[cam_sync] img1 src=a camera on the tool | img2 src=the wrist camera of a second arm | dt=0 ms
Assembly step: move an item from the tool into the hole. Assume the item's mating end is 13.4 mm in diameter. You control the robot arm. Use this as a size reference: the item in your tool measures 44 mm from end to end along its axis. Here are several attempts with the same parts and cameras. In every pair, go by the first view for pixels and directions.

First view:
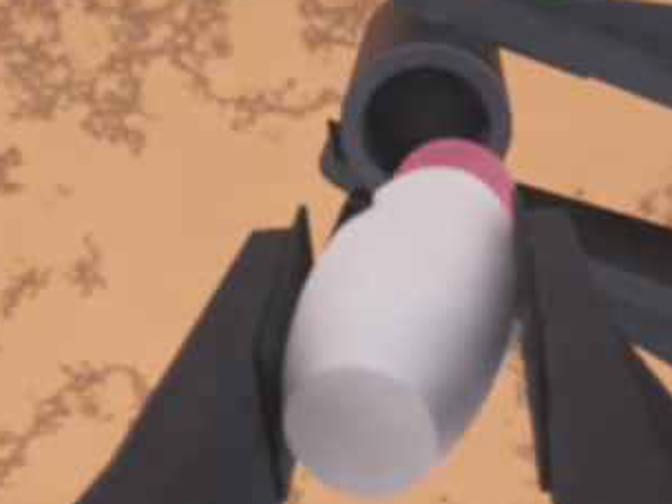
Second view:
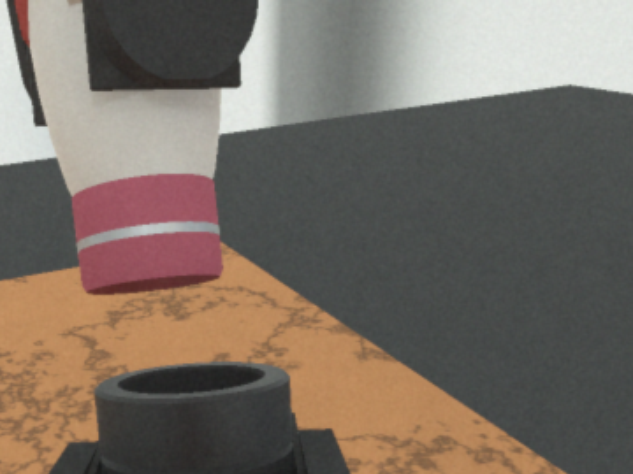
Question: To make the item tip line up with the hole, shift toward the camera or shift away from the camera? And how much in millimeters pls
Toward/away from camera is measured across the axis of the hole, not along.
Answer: Toward, 4.2 mm
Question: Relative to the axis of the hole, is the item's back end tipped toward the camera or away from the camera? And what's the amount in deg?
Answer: Toward, 1°
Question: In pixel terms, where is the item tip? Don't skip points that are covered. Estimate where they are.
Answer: x=454, y=196
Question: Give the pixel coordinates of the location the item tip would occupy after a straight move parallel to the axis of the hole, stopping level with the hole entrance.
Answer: x=454, y=162
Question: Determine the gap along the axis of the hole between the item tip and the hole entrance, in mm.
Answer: 10.0 mm

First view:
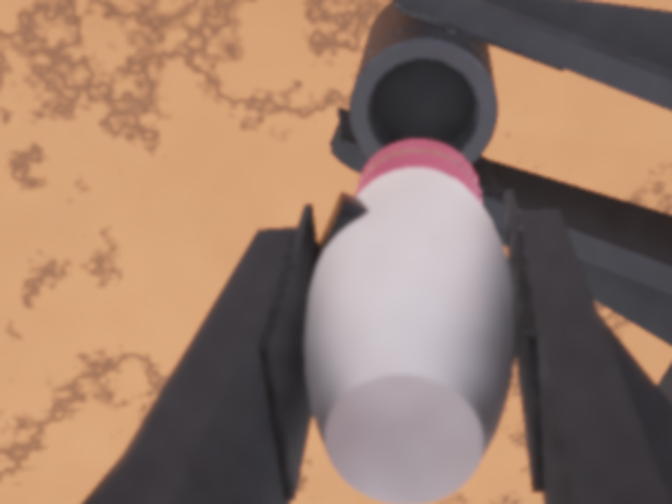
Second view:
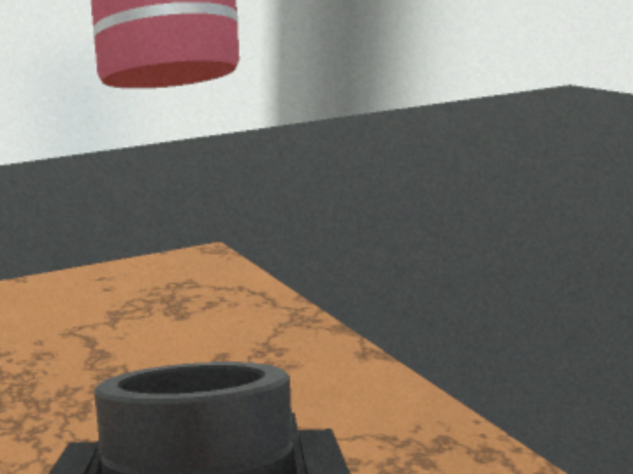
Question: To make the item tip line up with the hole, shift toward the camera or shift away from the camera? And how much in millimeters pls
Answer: 0.0 mm
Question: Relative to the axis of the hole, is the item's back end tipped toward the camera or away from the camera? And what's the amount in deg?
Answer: 0°
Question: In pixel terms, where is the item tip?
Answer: x=418, y=195
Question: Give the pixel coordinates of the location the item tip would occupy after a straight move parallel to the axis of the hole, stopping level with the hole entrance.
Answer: x=423, y=112
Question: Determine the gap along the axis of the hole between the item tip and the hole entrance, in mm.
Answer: 29.1 mm

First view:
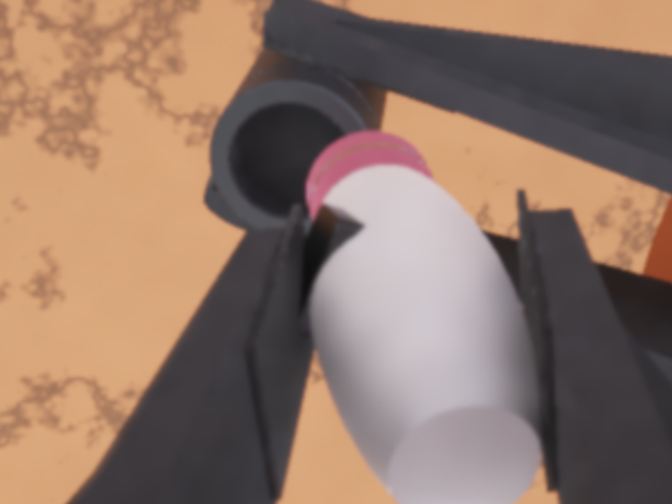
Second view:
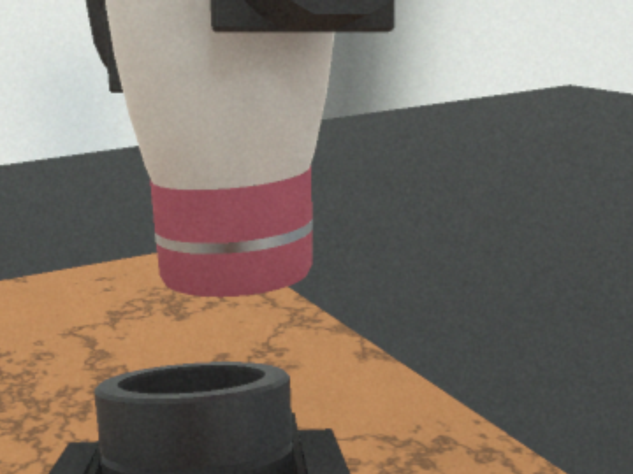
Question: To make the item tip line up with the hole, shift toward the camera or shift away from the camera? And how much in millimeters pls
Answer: Away, 4.3 mm
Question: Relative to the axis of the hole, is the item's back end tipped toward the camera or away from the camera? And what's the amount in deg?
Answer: Away, 1°
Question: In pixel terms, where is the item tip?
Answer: x=368, y=185
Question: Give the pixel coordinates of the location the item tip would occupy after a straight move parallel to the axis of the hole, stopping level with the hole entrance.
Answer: x=374, y=151
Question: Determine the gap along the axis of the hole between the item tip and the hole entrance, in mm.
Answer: 10.7 mm

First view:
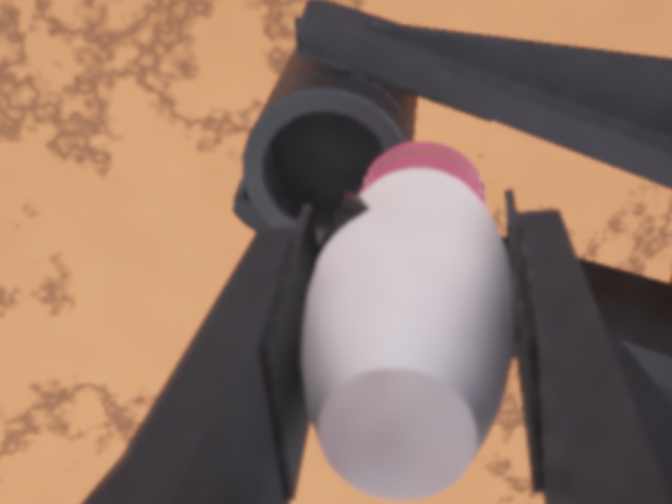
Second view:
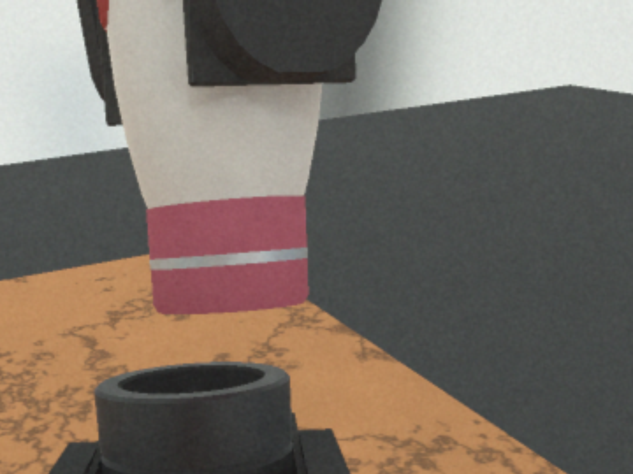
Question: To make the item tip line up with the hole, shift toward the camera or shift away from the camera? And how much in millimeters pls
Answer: Away, 2.2 mm
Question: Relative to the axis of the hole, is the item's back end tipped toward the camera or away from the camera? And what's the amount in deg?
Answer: Toward, 1°
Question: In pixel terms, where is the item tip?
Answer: x=423, y=197
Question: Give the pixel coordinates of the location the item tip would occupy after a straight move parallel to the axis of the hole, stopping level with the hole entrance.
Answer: x=424, y=171
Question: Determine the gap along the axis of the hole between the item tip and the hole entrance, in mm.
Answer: 8.0 mm
